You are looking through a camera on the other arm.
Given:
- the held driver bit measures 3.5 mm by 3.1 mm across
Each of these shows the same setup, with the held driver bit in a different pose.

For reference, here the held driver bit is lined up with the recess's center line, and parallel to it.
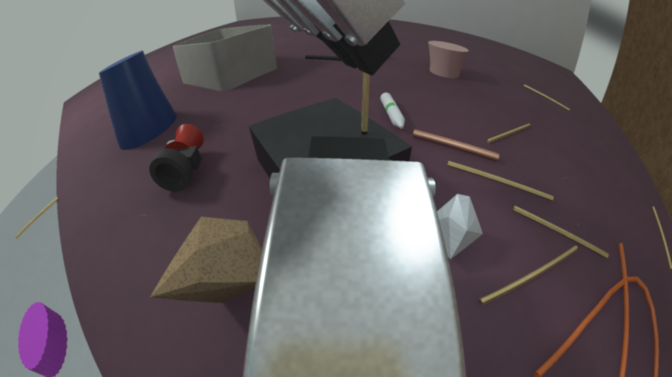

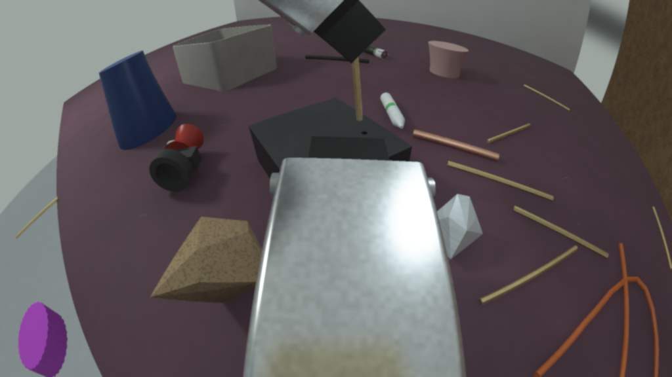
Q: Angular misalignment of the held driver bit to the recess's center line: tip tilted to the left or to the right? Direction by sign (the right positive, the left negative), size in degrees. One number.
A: 4
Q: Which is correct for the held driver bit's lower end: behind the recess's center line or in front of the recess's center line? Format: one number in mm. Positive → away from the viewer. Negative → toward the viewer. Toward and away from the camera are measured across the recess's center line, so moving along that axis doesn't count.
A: -0.9

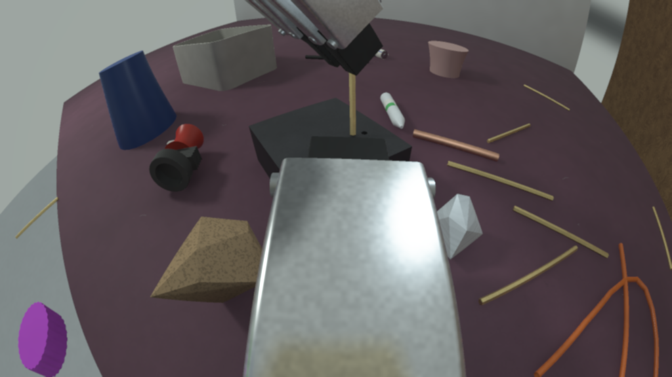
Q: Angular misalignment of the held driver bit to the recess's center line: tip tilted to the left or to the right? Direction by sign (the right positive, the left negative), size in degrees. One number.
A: 2
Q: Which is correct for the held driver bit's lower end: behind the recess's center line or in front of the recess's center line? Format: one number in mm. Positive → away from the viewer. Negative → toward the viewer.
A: -3.2

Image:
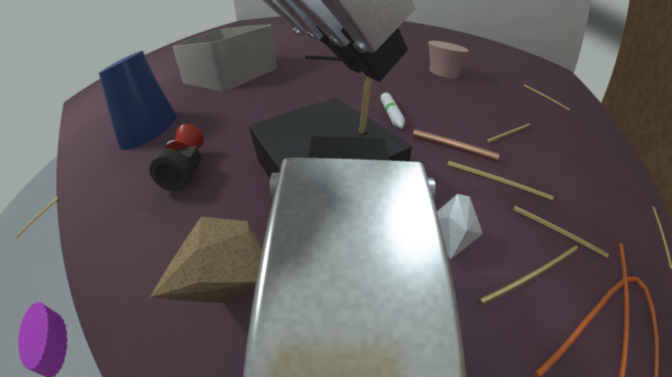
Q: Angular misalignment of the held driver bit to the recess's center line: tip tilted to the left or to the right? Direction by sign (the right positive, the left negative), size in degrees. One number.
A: -5
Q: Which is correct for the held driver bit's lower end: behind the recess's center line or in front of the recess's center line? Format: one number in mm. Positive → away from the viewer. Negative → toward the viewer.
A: -0.3

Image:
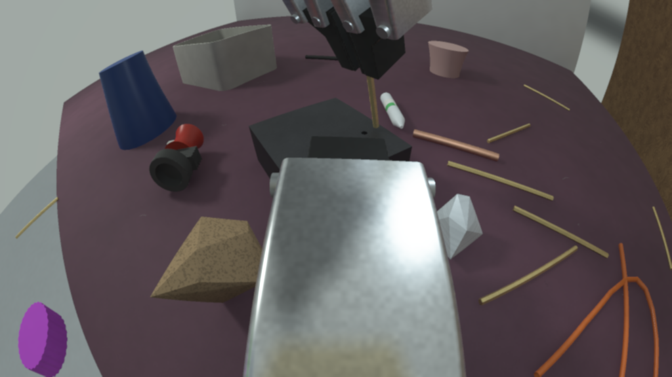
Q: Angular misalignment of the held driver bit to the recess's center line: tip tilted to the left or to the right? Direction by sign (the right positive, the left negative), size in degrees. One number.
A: 7
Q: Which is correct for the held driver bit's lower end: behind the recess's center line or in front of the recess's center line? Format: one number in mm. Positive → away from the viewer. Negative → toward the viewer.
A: 5.1

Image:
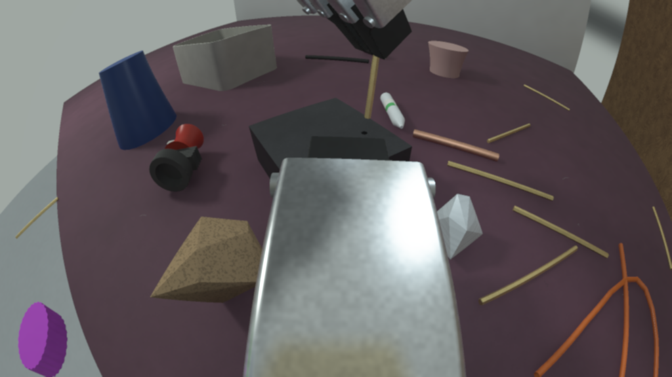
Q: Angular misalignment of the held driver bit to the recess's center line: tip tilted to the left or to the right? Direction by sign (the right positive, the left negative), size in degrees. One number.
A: -5
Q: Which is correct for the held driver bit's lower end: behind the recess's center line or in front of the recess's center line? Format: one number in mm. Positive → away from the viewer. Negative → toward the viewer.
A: 1.0

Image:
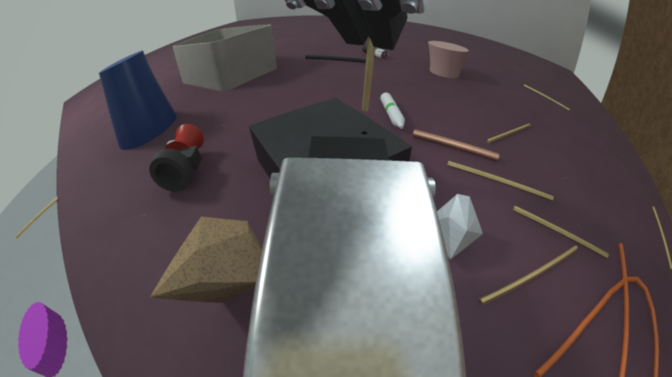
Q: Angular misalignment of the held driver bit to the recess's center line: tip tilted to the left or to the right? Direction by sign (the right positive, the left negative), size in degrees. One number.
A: -3
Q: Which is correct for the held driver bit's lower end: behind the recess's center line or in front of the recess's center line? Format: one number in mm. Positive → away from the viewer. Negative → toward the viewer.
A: 0.0

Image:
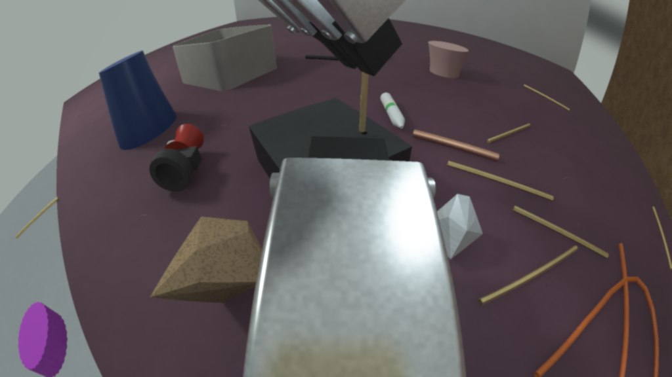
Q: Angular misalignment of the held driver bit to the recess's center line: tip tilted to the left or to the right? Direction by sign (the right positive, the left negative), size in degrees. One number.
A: -1
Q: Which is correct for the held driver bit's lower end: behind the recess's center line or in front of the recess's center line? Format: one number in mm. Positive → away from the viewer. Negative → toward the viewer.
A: -1.5
